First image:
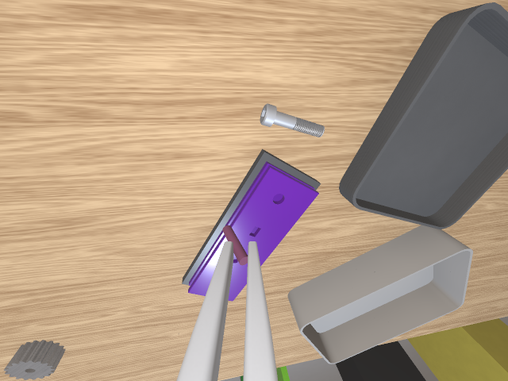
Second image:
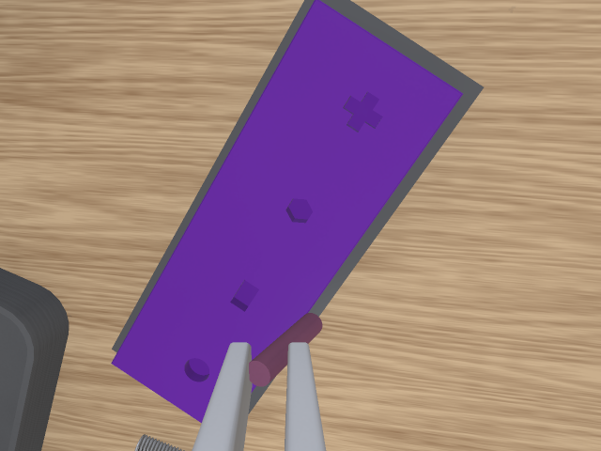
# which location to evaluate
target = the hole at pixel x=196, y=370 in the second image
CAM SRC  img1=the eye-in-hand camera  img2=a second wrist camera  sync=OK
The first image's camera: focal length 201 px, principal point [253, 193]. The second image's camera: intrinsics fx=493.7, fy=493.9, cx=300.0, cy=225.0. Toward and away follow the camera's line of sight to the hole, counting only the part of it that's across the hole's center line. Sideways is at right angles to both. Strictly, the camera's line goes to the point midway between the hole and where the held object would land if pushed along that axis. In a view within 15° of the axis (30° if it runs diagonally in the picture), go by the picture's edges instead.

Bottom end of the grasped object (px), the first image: [227, 229]
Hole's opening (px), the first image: [278, 199]
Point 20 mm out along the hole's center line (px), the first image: [288, 215]
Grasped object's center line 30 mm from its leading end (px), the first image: [243, 259]
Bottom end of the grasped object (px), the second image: [312, 323]
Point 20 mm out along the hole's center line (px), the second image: [169, 408]
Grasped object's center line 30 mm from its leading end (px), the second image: [260, 371]
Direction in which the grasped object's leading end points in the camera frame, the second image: [0.43, -0.21, 0.88]
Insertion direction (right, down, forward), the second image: [0.18, -0.26, 0.95]
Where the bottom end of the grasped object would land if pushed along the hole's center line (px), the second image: [312, 321]
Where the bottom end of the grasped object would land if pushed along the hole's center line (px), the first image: [226, 228]

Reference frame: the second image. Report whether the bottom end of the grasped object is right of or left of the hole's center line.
Right

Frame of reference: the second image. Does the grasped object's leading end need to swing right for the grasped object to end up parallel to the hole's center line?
No

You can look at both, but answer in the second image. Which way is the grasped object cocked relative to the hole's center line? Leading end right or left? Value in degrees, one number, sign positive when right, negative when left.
+14.4

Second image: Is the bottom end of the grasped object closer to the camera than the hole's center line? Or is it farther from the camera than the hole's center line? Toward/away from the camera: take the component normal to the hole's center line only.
Closer

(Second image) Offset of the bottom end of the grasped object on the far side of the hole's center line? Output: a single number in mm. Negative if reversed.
-35
